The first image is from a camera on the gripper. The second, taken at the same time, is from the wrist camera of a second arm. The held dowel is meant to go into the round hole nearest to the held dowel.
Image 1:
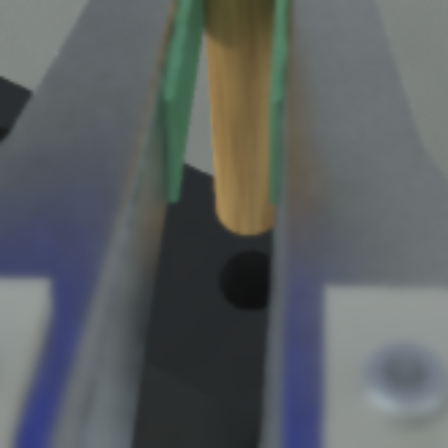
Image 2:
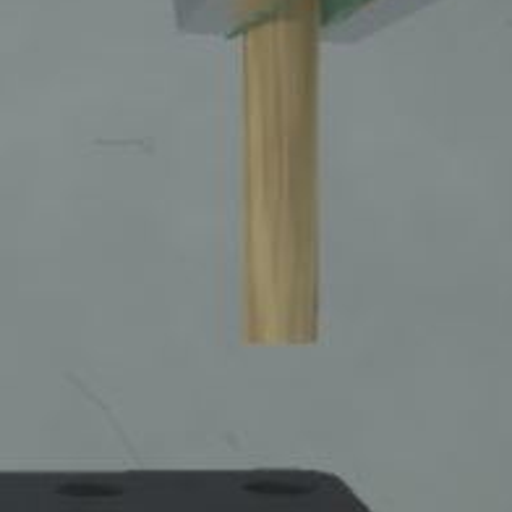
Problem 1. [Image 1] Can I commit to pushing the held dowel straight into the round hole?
Yes. It's lined up and straight, so slide it straight in.
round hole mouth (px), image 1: (251, 278)
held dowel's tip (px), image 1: (249, 205)
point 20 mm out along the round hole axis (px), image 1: (248, 183)
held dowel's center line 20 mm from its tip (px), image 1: (245, 98)
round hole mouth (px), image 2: (279, 486)
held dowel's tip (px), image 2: (280, 340)
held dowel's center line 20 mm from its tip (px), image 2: (280, 151)
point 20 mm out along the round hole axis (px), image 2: (280, 301)
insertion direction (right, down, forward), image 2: [0.01, 1.00, 0.09]
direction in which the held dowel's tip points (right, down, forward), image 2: [0.01, 1.00, 0.09]
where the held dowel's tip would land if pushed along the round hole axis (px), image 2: (279, 486)
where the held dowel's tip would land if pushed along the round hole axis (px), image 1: (251, 278)
